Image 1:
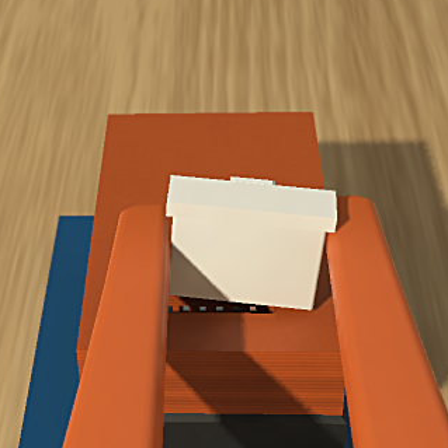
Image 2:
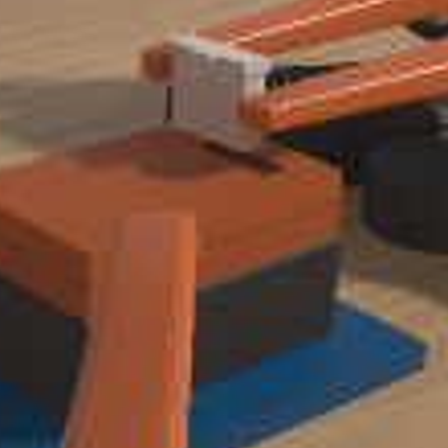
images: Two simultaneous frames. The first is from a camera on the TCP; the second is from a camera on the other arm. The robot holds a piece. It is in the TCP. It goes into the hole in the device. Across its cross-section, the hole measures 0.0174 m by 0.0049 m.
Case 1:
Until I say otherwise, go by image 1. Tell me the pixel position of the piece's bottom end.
[240, 291]

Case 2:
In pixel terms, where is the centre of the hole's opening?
[202, 299]

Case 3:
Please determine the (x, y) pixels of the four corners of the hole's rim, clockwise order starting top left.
[131, 285], [274, 285], [277, 313], [128, 312]

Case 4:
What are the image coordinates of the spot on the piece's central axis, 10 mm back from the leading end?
[248, 225]

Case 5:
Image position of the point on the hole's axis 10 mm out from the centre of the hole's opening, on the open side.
[201, 234]

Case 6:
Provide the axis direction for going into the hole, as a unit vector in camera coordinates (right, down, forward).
[0.06, 0.81, 0.59]

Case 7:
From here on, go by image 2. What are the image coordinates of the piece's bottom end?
[217, 137]

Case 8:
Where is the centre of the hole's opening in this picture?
[236, 154]

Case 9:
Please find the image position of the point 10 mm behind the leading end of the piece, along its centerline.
[218, 75]

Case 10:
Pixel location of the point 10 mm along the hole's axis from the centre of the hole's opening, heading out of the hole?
[240, 93]

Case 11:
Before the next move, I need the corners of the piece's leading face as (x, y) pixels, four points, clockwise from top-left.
[172, 128], [194, 122], [264, 148], [242, 153]

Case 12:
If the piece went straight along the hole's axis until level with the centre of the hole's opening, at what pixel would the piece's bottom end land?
[217, 145]

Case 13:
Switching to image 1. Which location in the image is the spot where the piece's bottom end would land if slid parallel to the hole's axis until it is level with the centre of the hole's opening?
[240, 299]

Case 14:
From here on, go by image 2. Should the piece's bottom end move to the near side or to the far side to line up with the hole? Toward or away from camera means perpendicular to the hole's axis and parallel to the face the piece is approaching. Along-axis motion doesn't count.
near side

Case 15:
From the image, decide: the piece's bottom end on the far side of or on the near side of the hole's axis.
far side

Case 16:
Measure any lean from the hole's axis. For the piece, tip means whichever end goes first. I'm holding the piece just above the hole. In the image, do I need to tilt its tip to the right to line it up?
No

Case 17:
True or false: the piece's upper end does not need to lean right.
false

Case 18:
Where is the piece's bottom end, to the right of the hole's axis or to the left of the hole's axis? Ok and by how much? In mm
3.0 mm left

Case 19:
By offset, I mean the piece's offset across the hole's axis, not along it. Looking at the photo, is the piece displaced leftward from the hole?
Yes

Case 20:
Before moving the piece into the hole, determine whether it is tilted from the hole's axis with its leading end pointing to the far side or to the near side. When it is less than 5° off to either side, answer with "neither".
neither

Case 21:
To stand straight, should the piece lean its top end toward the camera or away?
toward

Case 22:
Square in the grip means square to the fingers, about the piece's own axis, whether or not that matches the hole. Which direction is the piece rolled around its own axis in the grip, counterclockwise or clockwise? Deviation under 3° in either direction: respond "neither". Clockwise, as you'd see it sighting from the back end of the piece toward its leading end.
clockwise

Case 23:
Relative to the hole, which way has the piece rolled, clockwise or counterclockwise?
clockwise

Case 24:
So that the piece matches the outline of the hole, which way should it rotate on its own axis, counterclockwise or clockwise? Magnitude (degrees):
4° counterclockwise
